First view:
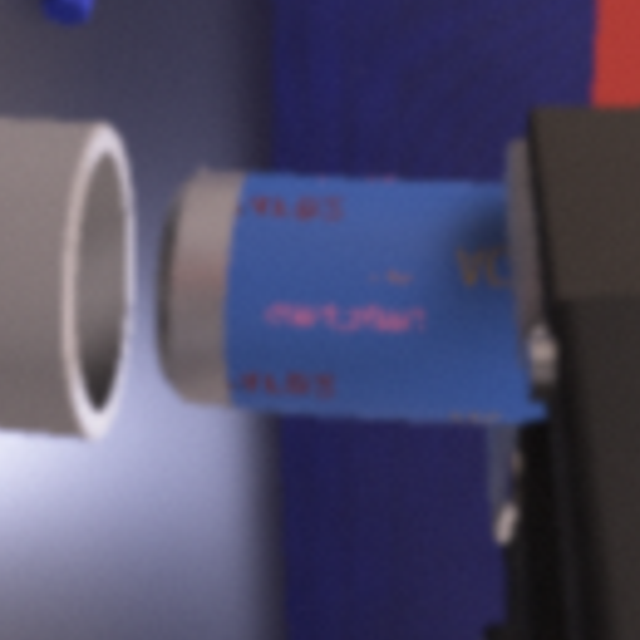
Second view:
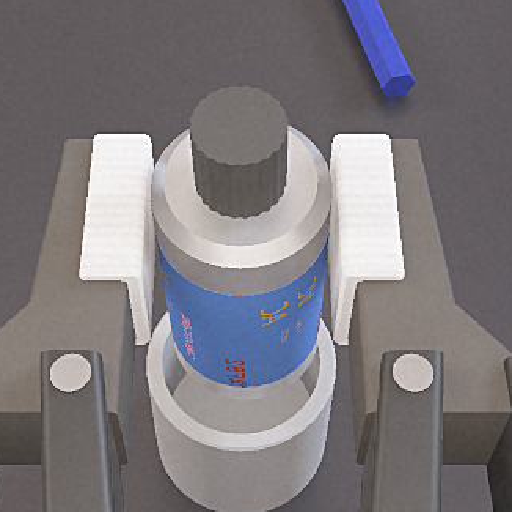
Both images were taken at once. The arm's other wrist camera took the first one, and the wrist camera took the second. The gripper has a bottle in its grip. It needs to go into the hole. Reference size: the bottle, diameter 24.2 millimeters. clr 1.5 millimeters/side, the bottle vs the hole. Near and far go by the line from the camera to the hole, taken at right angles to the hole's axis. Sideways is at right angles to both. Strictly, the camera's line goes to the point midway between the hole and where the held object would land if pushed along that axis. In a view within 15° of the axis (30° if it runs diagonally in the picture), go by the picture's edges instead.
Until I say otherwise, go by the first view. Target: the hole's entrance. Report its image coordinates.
[104, 282]
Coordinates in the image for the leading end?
[176, 285]
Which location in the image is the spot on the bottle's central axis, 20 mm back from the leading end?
[373, 298]
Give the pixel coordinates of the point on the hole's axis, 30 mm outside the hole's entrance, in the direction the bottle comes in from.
[401, 292]
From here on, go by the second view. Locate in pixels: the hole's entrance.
[241, 359]
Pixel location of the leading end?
[246, 335]
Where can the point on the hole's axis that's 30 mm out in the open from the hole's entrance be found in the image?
[241, 265]
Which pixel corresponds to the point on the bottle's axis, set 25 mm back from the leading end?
[243, 262]
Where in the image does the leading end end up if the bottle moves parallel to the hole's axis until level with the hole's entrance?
[245, 355]
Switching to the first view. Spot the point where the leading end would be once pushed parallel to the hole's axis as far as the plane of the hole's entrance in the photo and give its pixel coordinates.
[106, 282]
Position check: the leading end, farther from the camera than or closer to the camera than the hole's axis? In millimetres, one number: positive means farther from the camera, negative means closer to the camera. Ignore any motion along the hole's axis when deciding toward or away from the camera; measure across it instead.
1.1
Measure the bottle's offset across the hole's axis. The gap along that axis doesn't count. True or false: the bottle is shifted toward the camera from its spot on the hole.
False
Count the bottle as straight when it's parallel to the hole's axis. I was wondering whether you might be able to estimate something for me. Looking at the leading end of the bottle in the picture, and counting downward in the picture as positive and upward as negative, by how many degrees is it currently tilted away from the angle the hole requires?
-2°
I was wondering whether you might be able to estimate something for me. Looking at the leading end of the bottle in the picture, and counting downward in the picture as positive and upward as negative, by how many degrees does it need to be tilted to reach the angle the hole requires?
+2°
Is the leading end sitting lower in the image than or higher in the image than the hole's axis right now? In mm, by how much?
0.0 mm
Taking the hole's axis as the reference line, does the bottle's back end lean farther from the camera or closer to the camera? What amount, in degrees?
3° closer
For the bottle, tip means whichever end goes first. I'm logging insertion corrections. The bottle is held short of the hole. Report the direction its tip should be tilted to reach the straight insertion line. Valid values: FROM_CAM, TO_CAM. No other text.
TO_CAM
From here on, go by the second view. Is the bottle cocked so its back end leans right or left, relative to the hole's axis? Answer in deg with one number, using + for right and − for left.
-1
